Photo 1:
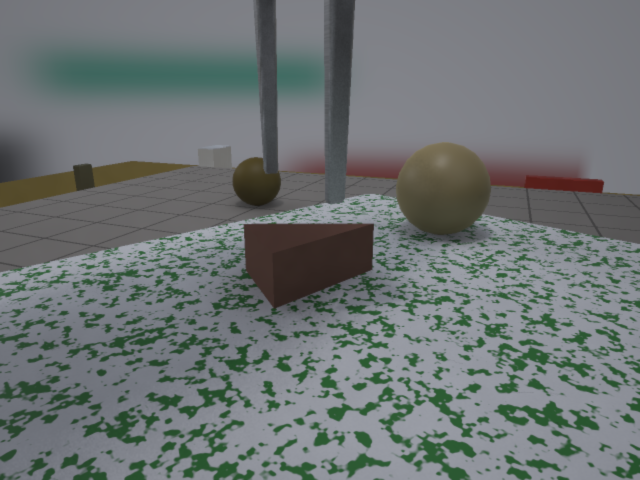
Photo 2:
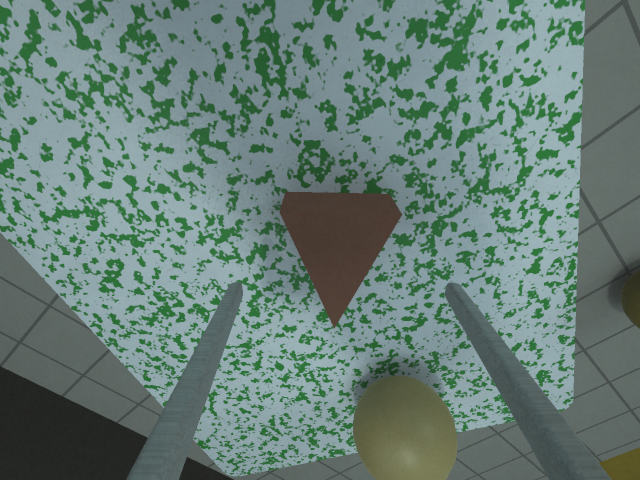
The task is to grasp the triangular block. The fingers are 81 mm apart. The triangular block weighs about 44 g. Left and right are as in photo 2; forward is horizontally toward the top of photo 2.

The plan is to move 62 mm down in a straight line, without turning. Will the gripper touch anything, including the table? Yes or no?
Yes
